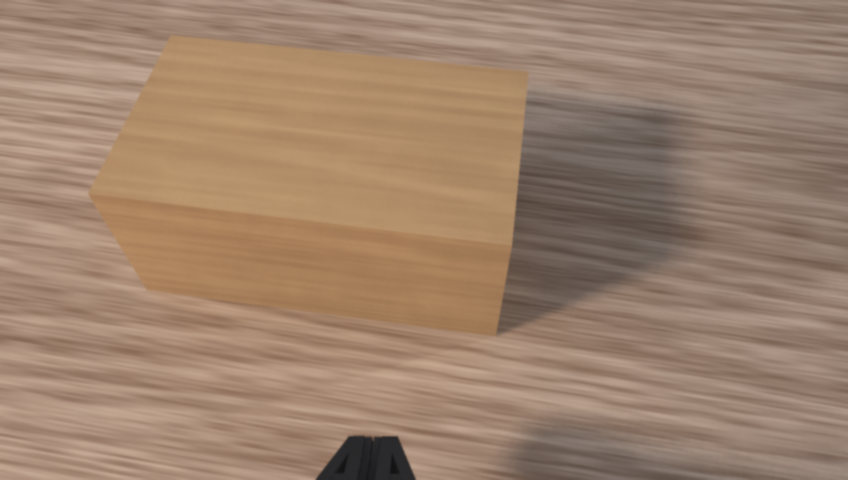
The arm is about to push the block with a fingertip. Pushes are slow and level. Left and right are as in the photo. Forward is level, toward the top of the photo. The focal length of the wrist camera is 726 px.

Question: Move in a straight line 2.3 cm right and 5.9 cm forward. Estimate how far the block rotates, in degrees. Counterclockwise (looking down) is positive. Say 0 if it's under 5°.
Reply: 15

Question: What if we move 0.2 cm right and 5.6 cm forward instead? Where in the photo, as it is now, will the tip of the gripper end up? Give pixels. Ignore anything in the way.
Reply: [392, 224]

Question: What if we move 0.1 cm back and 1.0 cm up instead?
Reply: [370, 448]

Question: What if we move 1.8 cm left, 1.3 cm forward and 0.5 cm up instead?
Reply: [283, 386]
